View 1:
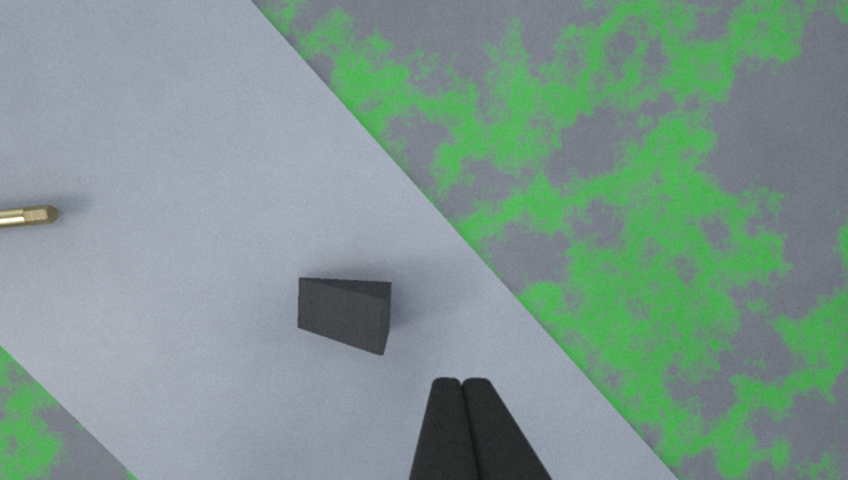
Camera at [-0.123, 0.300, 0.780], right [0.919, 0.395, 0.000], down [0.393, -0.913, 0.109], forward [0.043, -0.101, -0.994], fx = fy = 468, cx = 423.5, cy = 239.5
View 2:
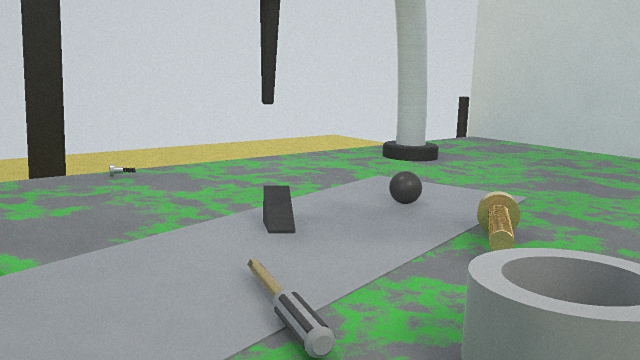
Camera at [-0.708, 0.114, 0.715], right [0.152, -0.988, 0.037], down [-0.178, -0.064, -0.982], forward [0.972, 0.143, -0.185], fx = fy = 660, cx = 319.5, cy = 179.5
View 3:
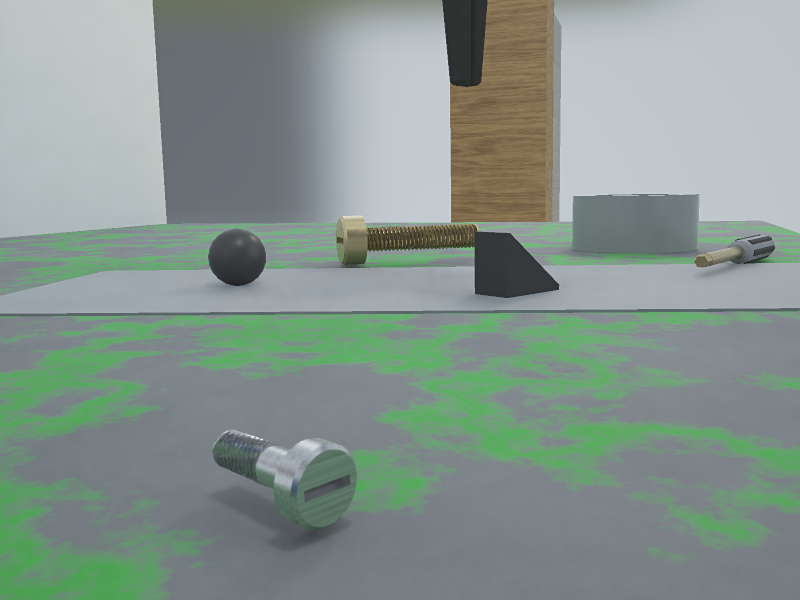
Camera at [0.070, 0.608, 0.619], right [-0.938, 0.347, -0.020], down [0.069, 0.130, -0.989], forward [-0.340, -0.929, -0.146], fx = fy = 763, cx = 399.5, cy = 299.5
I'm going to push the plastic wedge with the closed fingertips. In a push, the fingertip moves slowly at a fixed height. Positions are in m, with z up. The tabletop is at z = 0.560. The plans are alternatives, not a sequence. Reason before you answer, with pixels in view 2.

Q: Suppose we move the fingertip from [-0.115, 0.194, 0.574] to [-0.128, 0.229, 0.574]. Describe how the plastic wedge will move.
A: Center of mass: [278, 212]
Path: [326, 209] to [286, 210]
The line of the push goes through the center of mass.
That leaves almost no lever to turn it.
Answer: It slides along with almost no turn.

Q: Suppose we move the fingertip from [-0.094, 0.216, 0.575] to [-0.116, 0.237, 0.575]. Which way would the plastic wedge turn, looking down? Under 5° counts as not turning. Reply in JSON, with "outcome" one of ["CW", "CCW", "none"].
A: Center of mass: [278, 212]
Path: [307, 202] to [280, 205]
Looking along the push, its line passes 0.011 m right of the center of mass.
Pushing on the right turns it counterclockwise.
Answer: {"outcome": "CCW"}

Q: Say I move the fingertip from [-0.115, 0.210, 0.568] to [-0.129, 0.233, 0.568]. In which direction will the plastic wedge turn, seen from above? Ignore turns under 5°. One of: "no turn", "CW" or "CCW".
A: Center of mass: [278, 212]
Path: [309, 214] to [282, 216]
Looking along the push, its line passes 0.001 m left of the center of mass.
That leaves almost no lever to turn it.
Answer: no turn

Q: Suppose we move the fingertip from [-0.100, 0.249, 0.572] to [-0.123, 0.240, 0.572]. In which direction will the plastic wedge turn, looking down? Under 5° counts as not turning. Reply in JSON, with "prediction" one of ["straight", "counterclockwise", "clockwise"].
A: Center of mass: [278, 212]
Path: [272, 204] to [276, 210]
The line of the push goes through the center of mass.
That leaves almost no lever to turn it.
Answer: {"prediction": "straight"}

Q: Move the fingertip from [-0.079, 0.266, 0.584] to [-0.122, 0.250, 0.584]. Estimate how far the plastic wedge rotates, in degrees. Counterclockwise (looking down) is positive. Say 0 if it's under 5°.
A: Center of mass: [278, 212]
Path: [260, 186] to [266, 196]
Looking along the push, its line passes 0.009 m right of the center of mass.
Pushing on the right turns it counterclockwise.
Answer: 14
